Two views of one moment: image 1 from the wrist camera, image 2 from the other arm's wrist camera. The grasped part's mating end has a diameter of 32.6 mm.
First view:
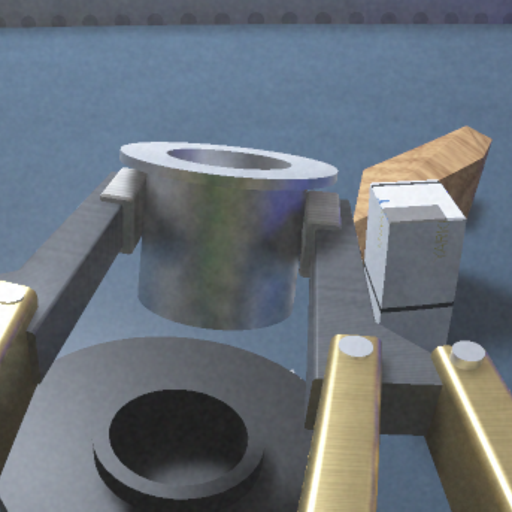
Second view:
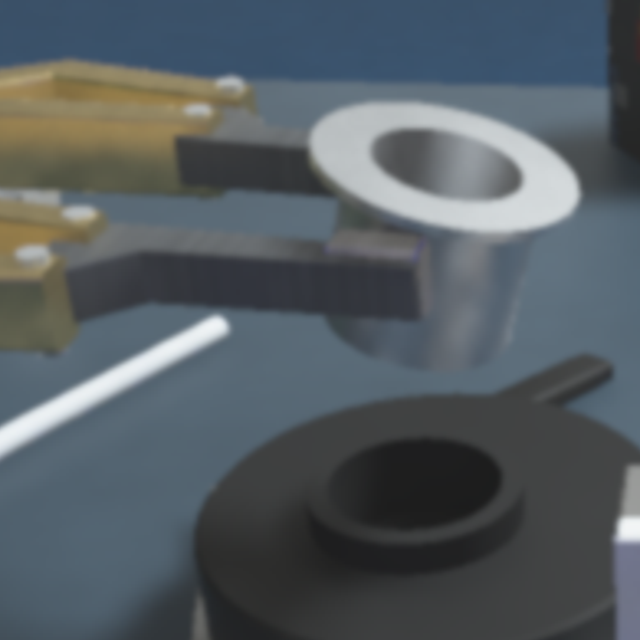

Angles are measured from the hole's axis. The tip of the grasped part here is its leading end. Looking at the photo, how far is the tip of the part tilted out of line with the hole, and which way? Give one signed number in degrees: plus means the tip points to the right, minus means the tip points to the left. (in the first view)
-2°
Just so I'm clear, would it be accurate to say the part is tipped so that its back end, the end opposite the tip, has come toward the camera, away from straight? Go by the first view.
No
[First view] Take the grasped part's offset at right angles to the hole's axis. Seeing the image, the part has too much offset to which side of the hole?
The right
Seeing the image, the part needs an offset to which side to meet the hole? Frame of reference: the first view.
The left
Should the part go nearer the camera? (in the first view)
Yes
